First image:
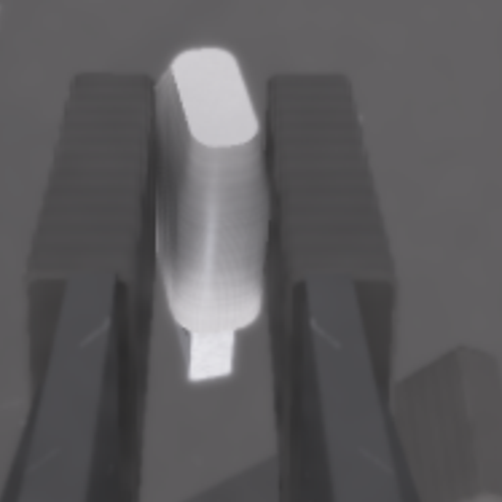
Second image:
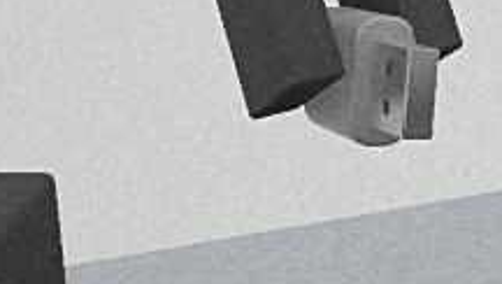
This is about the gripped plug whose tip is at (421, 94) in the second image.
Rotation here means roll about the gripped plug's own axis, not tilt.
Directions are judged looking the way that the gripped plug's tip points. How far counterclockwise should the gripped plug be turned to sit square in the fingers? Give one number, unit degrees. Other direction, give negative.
-13
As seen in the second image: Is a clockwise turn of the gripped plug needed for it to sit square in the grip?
No
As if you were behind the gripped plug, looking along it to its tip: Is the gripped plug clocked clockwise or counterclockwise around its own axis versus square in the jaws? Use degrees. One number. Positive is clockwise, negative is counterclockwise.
-13
